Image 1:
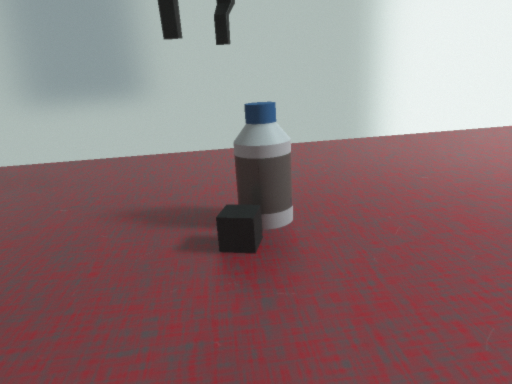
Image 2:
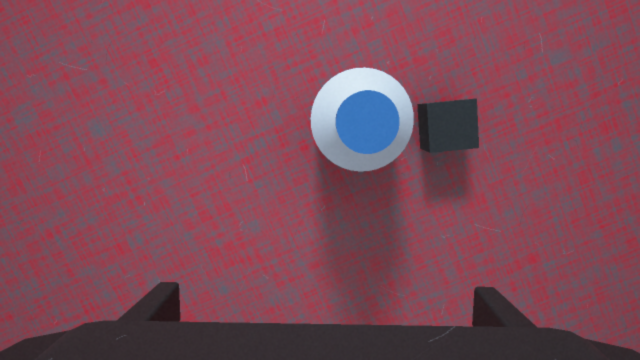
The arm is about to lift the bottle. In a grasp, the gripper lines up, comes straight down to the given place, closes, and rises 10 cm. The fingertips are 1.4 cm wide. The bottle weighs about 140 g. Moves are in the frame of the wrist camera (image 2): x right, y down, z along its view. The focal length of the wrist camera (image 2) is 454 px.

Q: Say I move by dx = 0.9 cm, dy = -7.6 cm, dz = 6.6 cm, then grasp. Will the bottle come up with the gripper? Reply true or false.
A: true
